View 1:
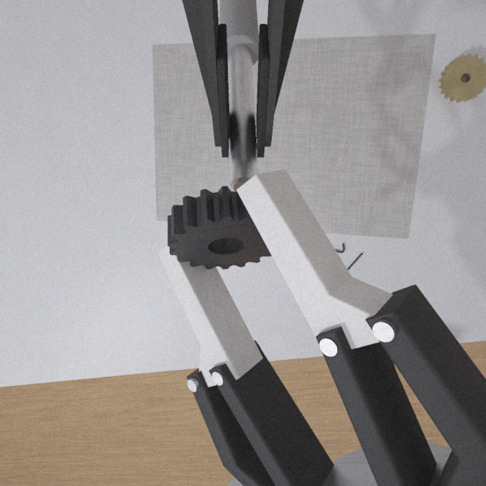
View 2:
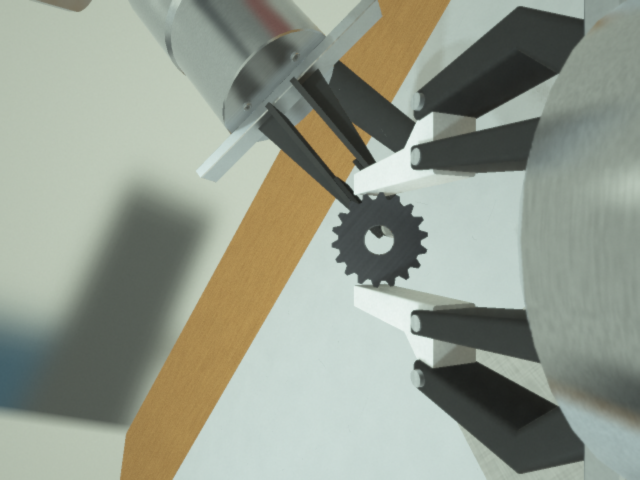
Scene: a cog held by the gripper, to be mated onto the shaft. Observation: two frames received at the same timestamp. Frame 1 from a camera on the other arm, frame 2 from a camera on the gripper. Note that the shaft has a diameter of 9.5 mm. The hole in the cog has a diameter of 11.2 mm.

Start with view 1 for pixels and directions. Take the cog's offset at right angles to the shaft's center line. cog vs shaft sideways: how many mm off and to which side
7.0 mm, left
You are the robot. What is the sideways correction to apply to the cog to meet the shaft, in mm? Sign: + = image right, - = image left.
+7.0 mm
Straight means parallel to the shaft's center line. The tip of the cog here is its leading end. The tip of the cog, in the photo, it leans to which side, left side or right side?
left
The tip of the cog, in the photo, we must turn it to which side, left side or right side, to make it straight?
right
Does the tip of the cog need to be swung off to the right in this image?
Yes.
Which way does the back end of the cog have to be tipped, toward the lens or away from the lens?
Away from the lens
